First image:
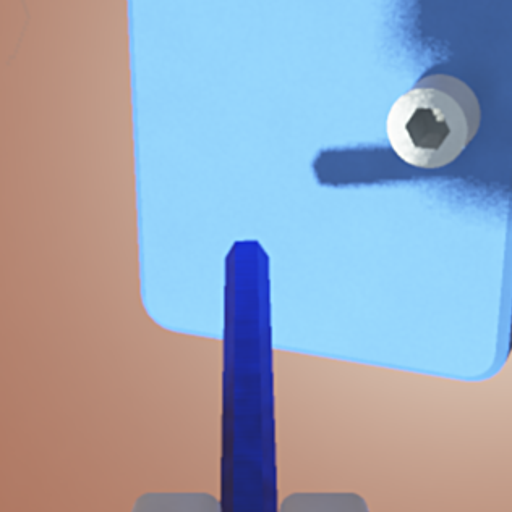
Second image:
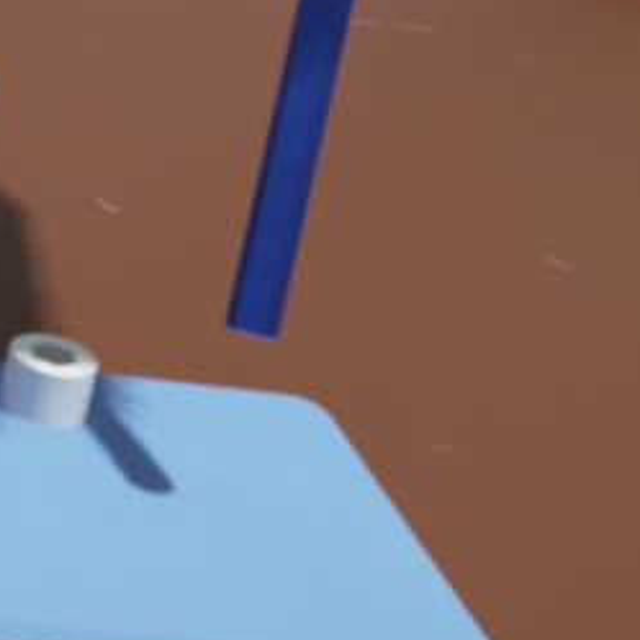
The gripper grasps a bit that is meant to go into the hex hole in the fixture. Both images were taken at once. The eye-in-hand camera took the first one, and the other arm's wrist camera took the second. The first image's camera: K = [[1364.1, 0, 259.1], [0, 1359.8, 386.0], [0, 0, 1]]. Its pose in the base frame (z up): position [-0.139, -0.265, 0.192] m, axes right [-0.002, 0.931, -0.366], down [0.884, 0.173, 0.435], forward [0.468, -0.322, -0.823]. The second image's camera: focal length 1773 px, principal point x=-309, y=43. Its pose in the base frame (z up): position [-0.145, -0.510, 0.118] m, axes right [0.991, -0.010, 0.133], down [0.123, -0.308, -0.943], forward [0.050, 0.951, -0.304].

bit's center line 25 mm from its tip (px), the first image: x=247, y=360
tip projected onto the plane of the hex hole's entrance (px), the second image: x=220, y=451
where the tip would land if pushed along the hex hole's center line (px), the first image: x=286, y=218
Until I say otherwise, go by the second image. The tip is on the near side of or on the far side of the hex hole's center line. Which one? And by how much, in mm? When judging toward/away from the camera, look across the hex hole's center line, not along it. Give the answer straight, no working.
13 mm to the near side
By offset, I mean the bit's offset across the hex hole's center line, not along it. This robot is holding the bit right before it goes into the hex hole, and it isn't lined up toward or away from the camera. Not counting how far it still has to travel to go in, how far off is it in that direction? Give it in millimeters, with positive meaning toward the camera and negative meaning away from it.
+13 mm
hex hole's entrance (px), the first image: x=427, y=128
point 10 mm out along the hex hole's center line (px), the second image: x=69, y=283
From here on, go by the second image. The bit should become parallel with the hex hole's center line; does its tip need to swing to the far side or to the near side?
far side
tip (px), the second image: x=250, y=333
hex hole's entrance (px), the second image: x=53, y=354
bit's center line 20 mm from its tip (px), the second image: x=289, y=162
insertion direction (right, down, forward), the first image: [0.37, -0.43, 0.82]
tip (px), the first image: x=246, y=255
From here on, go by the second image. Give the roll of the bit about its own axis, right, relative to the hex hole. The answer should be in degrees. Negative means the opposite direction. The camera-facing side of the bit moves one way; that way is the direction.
0.0
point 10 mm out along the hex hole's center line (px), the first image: x=406, y=150
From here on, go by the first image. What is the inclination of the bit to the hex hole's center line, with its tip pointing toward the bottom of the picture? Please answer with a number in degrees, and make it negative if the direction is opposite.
-7.5
